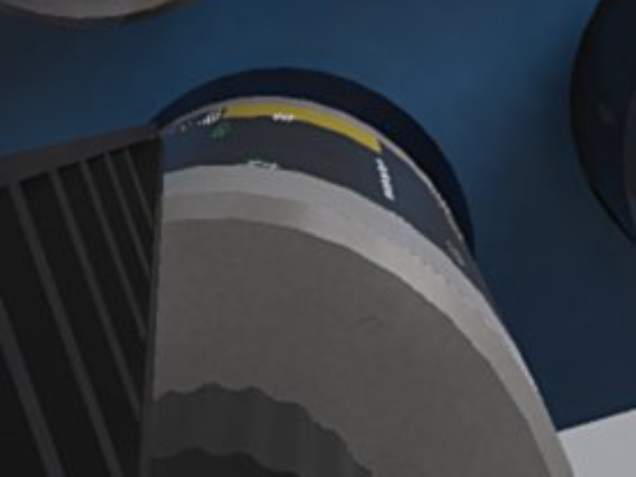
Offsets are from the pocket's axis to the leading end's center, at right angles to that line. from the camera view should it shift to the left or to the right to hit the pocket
to the right
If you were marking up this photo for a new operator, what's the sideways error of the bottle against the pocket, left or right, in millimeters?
Left, 2.4 mm
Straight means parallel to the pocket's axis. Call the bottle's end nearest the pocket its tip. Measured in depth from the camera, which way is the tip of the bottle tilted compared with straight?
Away from the camera
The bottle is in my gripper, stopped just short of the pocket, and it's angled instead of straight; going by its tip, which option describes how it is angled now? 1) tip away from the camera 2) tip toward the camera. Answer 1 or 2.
1
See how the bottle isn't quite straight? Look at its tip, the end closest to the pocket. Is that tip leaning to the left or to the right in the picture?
Right
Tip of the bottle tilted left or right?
Right
